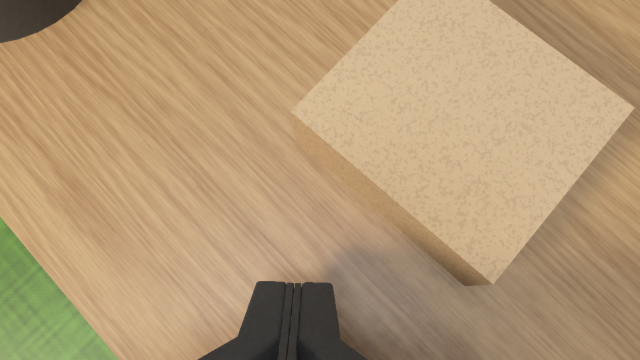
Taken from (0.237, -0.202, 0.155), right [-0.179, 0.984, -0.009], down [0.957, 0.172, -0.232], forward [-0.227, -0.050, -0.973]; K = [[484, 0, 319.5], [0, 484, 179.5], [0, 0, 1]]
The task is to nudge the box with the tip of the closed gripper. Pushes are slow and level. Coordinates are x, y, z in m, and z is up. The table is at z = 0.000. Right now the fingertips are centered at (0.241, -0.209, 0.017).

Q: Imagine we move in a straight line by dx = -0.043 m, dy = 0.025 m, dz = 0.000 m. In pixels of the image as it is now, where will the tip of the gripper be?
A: (406, 171)

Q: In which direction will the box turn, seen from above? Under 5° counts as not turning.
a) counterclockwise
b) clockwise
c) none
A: c

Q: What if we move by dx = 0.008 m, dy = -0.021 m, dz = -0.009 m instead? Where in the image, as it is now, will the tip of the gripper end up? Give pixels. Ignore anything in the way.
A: (220, 315)

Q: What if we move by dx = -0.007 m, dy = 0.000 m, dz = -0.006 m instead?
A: (300, 277)
